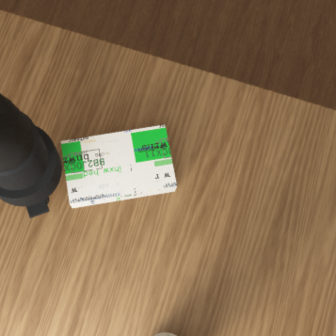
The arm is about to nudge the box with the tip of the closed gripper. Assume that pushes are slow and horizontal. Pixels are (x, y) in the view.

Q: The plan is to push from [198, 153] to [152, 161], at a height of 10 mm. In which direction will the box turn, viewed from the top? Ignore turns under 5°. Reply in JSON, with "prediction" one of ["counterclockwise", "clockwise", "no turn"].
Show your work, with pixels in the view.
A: In the view, it goes mostly left.
The center of mass is at [118, 166].
The push's line passes through the center of mass.
Pushing left, through the center of mass, slides it with almost no turn.
Answer: {"prediction": "no turn"}
